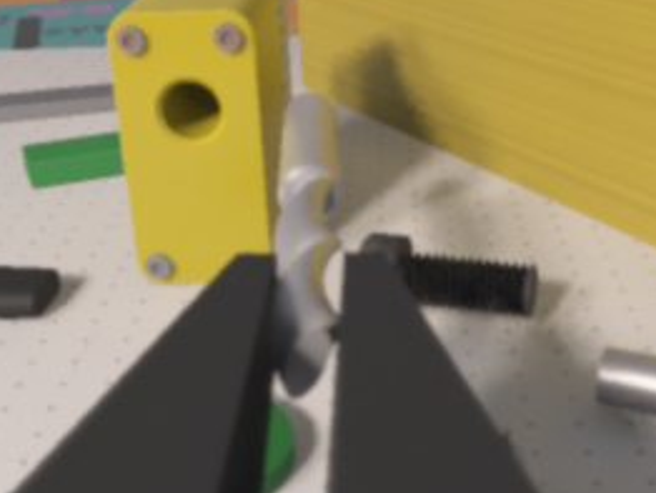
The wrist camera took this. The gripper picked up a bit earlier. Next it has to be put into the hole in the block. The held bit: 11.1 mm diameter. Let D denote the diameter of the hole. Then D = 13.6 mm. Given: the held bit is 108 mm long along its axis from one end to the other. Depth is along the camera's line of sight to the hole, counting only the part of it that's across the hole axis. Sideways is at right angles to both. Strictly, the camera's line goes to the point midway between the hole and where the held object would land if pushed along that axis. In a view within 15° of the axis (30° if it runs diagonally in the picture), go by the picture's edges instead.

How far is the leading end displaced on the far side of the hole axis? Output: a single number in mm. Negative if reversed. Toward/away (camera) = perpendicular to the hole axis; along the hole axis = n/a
-12.4
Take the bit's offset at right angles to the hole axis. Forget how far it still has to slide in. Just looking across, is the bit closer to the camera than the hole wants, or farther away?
closer
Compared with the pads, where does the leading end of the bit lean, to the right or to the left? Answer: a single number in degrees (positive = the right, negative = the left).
-3
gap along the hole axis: 4.4 mm
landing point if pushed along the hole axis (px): (312, 109)
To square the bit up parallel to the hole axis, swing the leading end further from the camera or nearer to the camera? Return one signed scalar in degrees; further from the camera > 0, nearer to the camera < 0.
-2
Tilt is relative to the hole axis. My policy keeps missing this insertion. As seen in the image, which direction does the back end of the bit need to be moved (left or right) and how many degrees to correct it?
Left, 4 degrees
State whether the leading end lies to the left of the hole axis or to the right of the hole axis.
right
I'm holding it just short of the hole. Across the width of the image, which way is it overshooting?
To the right.
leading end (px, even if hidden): (310, 115)
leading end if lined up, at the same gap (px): (186, 118)
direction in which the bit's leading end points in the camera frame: [-0.03, -0.43, 0.90]
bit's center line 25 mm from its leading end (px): (309, 153)
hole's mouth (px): (190, 112)
